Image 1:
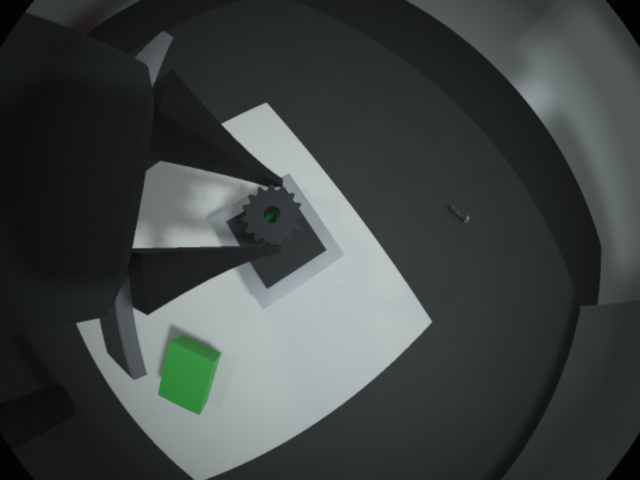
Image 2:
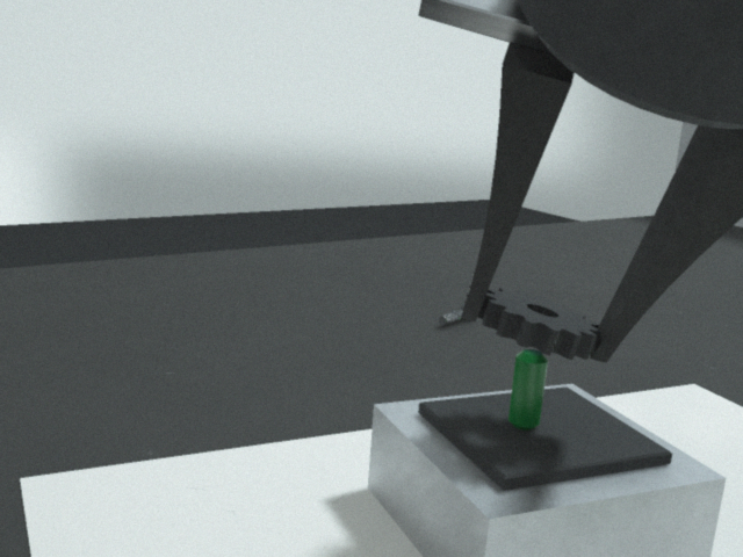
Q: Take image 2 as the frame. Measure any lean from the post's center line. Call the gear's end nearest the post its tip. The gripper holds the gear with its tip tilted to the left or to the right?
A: The tip is tilted to the left.
